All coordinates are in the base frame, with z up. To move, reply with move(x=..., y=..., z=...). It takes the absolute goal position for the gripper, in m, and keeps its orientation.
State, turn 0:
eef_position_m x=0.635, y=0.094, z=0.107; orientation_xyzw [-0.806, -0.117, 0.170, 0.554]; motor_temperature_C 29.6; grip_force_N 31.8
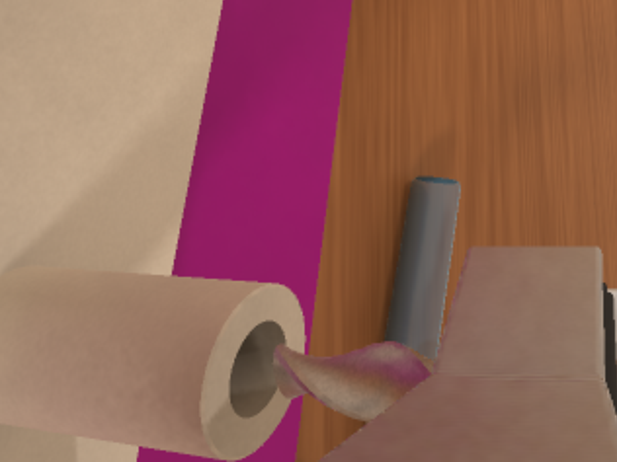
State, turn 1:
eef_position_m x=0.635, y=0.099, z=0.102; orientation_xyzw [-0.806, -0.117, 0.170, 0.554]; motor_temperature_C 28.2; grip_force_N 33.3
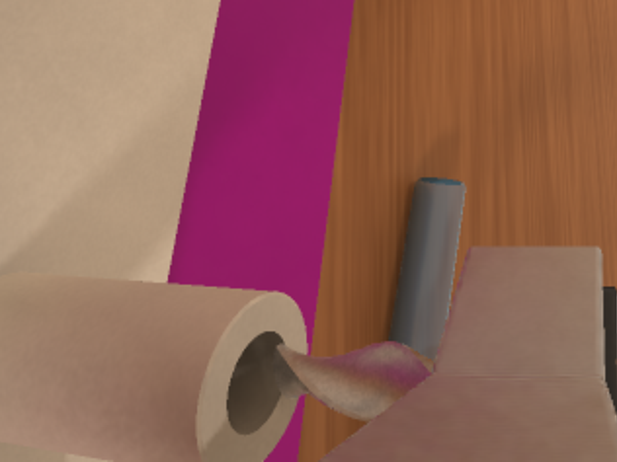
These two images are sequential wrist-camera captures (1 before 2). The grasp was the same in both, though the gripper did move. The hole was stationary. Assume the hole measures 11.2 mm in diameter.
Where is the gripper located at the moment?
x=0.635, y=0.099, z=0.102
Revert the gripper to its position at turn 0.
move(x=0.635, y=0.094, z=0.107)
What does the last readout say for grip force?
33.3 N
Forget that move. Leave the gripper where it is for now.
move(x=0.635, y=0.099, z=0.102)
